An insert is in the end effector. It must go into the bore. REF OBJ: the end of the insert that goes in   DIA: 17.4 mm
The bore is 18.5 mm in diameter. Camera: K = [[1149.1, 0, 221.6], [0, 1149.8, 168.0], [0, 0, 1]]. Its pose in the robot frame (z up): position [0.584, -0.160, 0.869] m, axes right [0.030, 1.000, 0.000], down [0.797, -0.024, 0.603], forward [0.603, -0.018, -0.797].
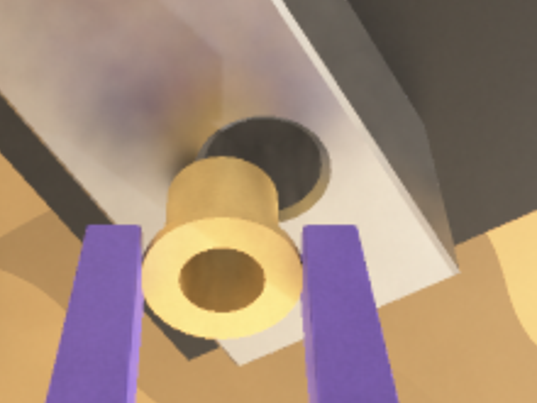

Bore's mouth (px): (262, 172)
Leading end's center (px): (222, 201)
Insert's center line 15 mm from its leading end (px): (222, 265)
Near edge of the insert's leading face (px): (220, 156)
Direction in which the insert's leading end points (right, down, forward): [0.00, -0.60, 0.80]
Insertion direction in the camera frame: [0.00, -0.60, 0.80]
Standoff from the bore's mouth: 1.9 mm
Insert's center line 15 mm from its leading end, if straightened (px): (222, 265)
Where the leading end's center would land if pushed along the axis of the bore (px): (222, 194)

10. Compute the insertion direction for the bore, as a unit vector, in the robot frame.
[0.00, 0.00, -1.00]

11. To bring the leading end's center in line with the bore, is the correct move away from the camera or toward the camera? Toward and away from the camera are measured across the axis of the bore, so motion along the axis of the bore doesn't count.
Toward

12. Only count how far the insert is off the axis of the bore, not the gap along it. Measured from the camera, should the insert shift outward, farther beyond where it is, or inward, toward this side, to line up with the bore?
Inward

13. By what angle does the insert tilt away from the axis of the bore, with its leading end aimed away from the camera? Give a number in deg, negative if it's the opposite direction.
0

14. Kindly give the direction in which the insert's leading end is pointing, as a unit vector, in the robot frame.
[0.01, 0.00, -1.00]

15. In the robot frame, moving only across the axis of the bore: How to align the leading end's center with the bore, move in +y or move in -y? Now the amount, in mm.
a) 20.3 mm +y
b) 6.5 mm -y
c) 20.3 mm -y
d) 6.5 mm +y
d

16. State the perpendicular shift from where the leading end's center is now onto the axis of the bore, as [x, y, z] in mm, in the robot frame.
[-4.1, 6.5, 0.0]
